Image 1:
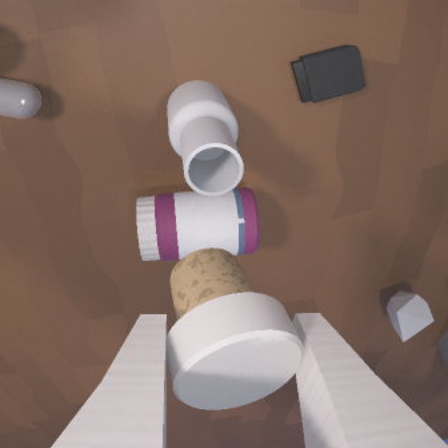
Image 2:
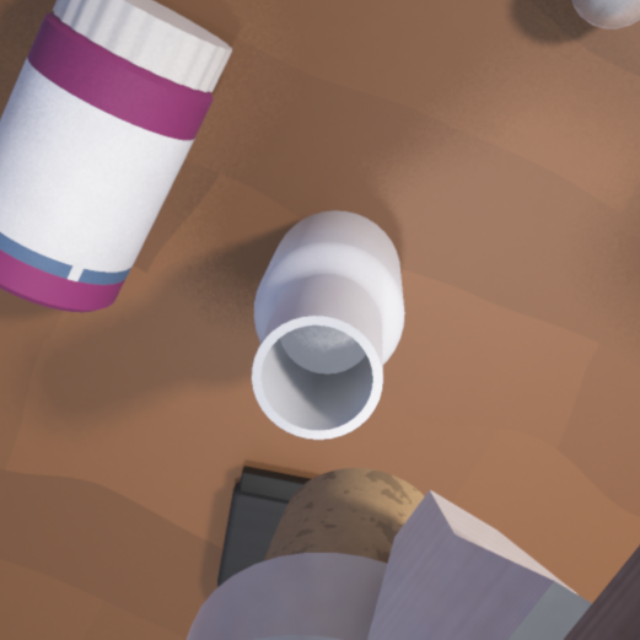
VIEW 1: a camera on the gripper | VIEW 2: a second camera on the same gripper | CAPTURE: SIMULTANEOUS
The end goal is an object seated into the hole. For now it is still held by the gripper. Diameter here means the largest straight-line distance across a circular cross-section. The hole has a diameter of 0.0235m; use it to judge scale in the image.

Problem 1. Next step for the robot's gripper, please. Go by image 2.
Tilt the object's tail end 4° right and 8° to the near side, pivoting on its tip. Shift the object 9.9 mm left and 8.2 mm to the far side. Then guide it straight in.
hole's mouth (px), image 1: (214, 170)
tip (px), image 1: (205, 275)
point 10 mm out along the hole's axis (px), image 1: (216, 181)
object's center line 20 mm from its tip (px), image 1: (224, 328)
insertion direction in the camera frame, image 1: [-0.04, -0.69, 0.72]
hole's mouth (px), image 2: (317, 378)
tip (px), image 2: (362, 537)
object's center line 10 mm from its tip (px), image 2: (353, 592)
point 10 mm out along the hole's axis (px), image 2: (313, 396)
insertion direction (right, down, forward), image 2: [0.06, -0.26, 0.96]
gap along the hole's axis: 74.9 mm
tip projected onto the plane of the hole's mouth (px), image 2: (368, 346)
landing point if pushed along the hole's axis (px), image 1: (188, 160)

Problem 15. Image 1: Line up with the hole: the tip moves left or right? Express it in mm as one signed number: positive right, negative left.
10.4

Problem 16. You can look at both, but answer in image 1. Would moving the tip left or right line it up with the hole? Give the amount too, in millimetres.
10.4 mm right
